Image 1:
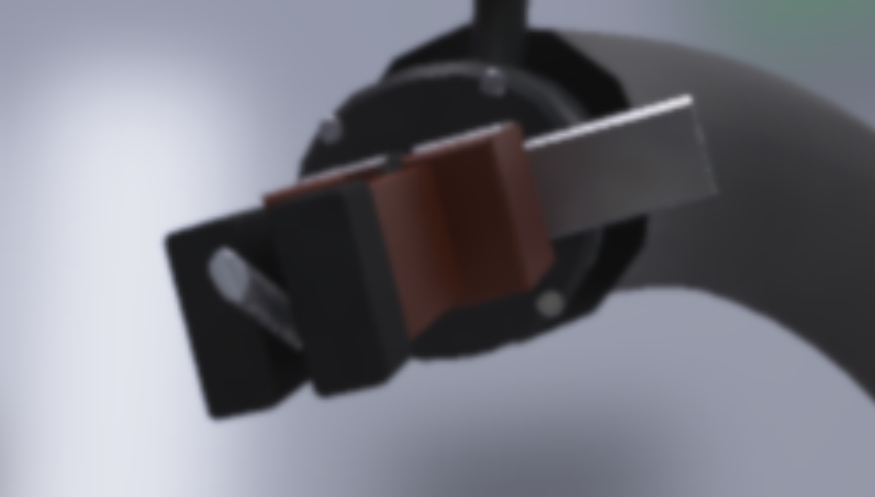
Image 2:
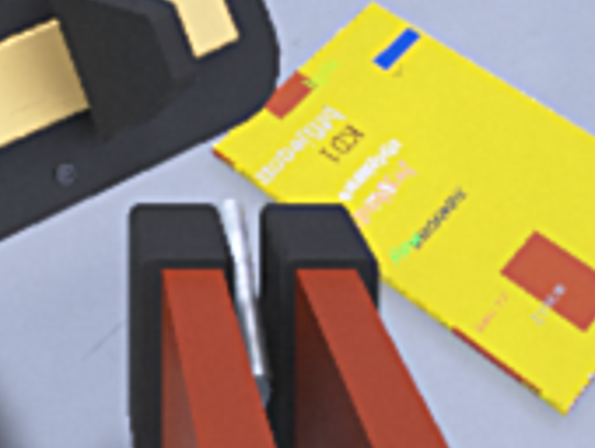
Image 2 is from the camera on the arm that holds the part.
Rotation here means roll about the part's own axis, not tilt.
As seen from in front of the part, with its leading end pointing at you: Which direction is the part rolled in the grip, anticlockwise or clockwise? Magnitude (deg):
20° anticlockwise
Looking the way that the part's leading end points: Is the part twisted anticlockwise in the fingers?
No
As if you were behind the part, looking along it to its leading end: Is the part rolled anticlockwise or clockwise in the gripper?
Clockwise
